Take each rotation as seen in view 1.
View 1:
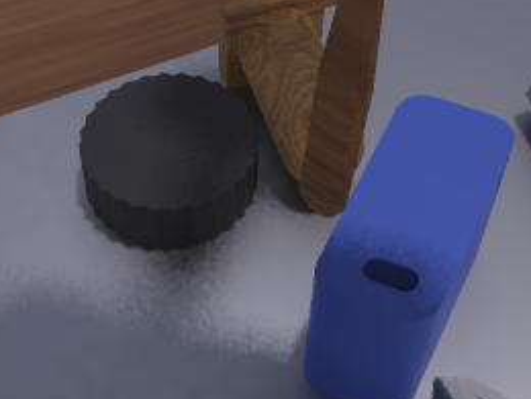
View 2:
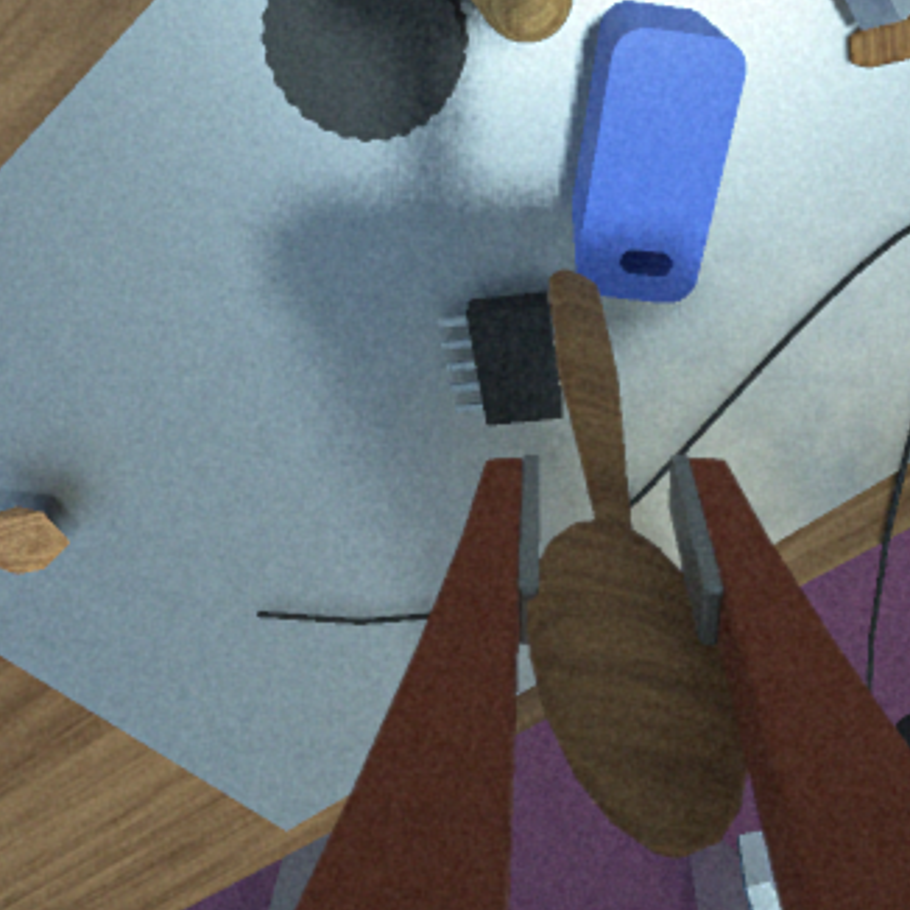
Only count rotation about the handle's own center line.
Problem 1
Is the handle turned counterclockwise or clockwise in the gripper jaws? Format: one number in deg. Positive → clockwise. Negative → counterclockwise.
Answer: 24
